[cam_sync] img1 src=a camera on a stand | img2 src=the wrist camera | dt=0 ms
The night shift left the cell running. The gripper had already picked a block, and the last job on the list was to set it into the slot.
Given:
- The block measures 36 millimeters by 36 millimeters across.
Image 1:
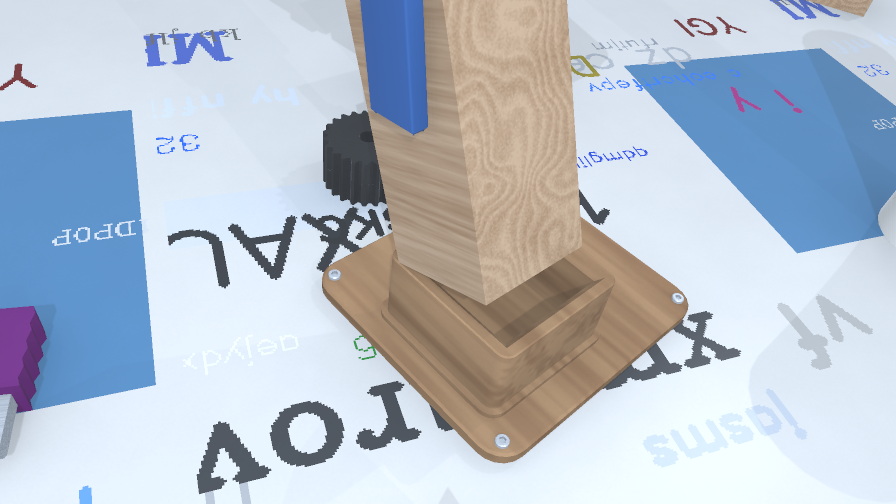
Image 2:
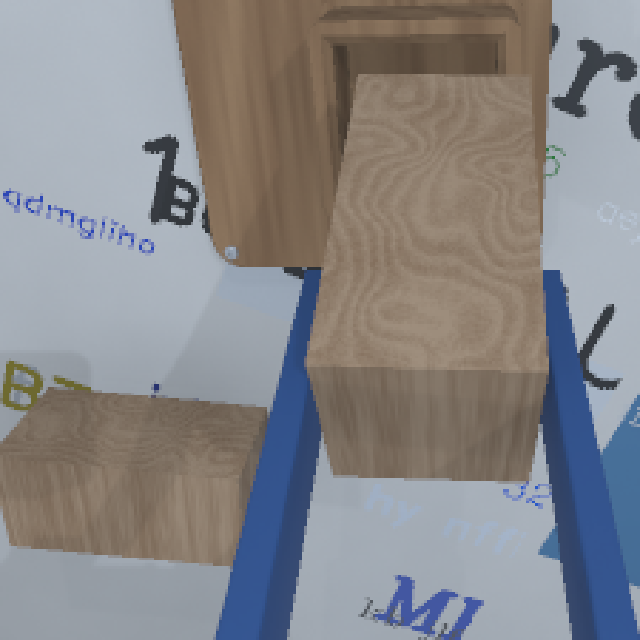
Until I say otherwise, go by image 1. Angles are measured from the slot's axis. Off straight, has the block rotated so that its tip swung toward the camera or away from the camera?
Toward the camera
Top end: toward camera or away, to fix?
toward
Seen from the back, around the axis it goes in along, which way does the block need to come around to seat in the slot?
Counterclockwise
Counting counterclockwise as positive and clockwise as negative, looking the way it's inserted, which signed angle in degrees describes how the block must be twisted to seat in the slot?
2°
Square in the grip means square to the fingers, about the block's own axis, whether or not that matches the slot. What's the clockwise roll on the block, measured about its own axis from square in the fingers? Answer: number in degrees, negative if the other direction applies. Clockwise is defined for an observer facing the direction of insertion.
0
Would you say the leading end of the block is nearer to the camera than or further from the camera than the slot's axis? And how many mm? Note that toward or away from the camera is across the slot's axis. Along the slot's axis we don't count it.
4.7 mm nearer
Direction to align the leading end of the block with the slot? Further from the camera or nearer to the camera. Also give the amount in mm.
4.7 mm further
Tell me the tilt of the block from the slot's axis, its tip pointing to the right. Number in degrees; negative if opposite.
18
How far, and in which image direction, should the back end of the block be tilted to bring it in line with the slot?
18° to the right
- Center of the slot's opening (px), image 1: (505, 266)
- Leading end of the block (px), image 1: (488, 254)
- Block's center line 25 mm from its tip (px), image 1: (477, 171)
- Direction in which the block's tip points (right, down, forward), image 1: [0.14, 0.87, 0.48]
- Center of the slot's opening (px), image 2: (416, 126)
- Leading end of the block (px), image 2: (444, 142)
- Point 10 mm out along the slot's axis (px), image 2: (413, 138)
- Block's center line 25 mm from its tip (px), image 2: (440, 219)
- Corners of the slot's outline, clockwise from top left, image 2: (330, 45), (497, 42), (495, 201), (343, 201)
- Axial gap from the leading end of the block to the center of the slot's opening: 7.6 mm
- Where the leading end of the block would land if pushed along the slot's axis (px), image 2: (445, 132)
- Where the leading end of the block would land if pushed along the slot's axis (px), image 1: (484, 273)
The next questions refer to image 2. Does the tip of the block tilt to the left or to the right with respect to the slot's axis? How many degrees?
5 degrees left
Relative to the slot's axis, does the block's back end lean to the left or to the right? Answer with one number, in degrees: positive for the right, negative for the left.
5
